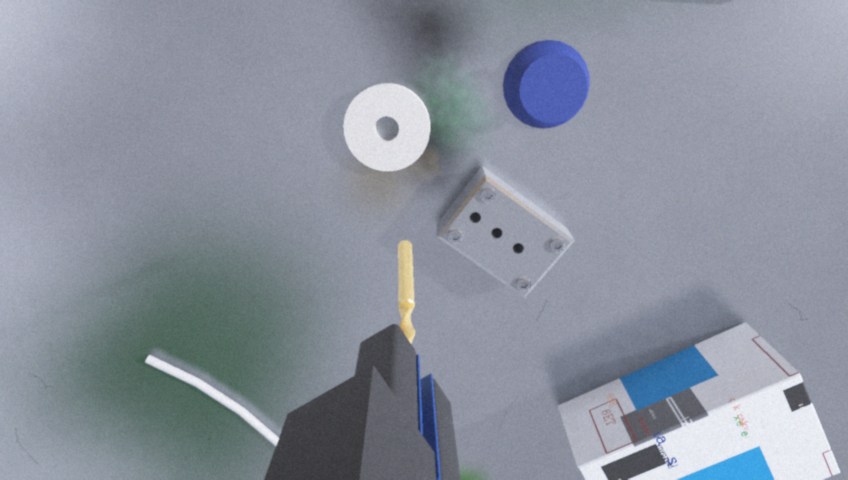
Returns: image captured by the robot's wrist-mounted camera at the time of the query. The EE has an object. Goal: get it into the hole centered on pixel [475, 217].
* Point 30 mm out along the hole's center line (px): (480, 241)
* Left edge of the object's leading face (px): (399, 245)
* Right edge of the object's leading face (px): (410, 244)
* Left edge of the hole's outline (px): (469, 217)
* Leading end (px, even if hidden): (405, 245)
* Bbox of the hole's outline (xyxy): [469, 212, 481, 223]
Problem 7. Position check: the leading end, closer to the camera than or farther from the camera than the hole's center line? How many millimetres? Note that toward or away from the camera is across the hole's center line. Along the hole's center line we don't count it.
Closer, 6.8 mm
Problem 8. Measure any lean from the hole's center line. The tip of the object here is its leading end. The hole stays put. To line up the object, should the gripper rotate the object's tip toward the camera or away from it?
Rotate the tip 14.8° away from the camera.
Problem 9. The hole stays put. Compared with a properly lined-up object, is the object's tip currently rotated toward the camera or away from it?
The tip is rotated 14.8° toward the camera.
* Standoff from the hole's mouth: 49.7 mm
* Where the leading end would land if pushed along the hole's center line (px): (410, 204)
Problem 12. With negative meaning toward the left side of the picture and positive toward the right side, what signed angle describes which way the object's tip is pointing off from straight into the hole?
-2.7°
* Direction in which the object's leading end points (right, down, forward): [-0.04, -0.56, 0.83]
